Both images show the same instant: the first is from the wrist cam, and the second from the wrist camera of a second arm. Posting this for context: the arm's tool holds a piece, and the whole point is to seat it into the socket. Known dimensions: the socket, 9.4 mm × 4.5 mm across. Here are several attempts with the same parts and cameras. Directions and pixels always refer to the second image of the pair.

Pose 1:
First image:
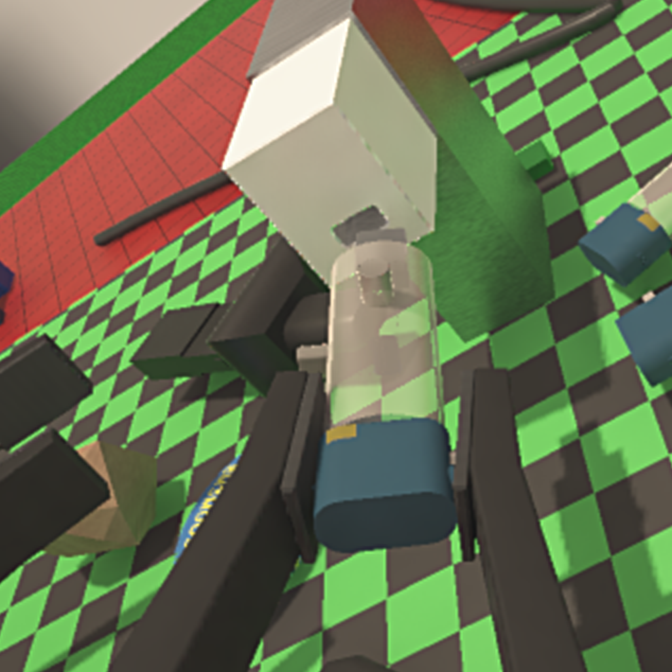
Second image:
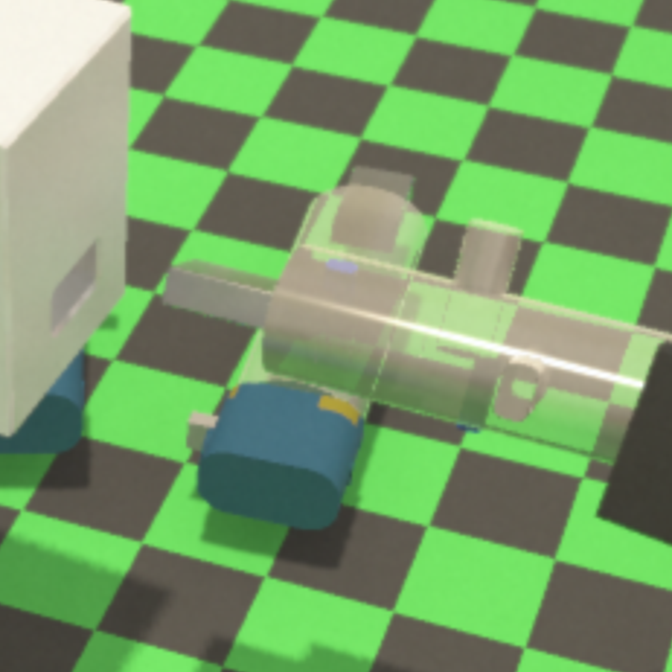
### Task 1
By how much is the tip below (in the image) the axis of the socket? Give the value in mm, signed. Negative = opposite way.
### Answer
-3
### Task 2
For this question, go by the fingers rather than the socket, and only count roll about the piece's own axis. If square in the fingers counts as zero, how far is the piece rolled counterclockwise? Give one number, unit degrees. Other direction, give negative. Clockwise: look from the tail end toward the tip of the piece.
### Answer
0
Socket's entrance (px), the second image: (76, 287)

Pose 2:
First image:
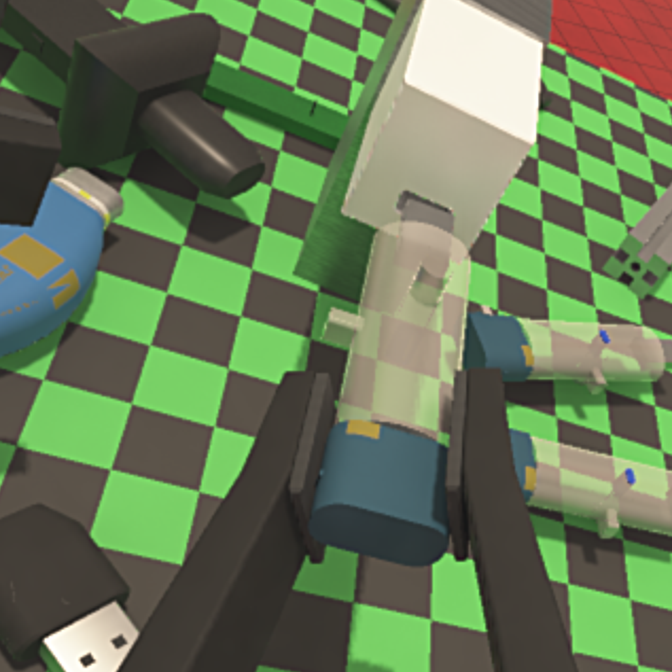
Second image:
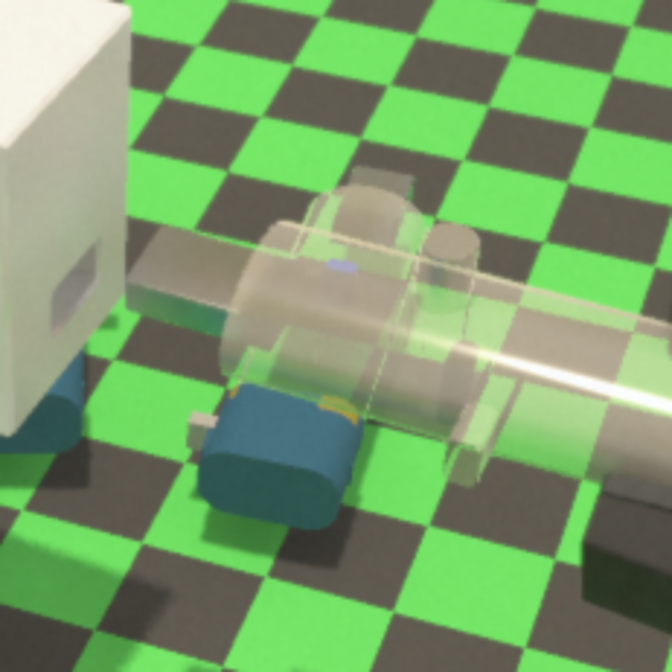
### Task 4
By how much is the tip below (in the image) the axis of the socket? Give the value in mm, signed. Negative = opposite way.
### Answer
-3
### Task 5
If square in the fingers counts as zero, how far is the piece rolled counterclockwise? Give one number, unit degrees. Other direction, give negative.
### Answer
-25
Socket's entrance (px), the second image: (76, 287)
